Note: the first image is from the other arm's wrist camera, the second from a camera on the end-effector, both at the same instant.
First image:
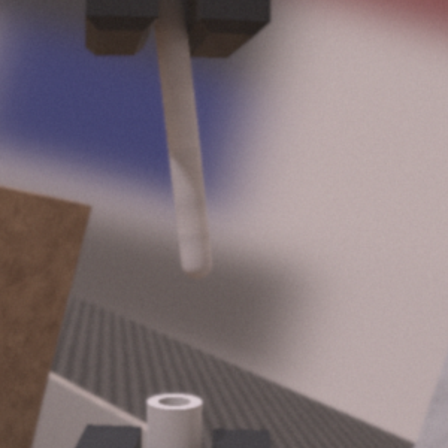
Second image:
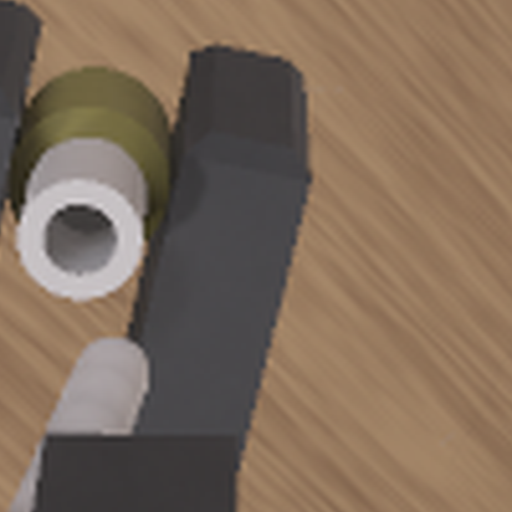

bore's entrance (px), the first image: [174, 401]
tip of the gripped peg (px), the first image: [198, 277]
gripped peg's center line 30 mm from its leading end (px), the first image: [172, 48]
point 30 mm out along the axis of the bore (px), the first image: [176, 179]
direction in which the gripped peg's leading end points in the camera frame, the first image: [0.11, 0.96, 0.28]
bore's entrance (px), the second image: [79, 239]
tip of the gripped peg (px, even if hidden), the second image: [118, 359]
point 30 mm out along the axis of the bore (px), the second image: [51, 423]
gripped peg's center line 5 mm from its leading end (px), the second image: [103, 396]
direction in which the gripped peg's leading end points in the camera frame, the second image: [0.18, -0.31, 0.93]
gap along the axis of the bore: 17.1 mm
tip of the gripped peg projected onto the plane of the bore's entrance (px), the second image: [128, 261]
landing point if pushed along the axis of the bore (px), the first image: [197, 403]
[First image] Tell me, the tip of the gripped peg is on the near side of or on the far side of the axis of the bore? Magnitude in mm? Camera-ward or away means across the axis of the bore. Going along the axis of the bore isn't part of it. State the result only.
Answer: near side, 0.9 mm
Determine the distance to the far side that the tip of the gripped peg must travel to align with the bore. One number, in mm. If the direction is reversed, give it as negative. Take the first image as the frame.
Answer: 0.9
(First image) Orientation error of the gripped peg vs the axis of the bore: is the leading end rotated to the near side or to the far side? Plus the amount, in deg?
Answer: far side, 3.7°
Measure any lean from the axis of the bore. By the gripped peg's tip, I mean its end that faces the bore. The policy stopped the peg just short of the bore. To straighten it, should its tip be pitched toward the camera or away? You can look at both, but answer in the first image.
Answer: Its tip should be pitched toward the camera.
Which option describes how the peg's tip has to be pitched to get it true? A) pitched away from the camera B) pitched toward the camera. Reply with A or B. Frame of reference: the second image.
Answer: A
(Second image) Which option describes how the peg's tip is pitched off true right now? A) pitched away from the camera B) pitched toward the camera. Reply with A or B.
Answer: B
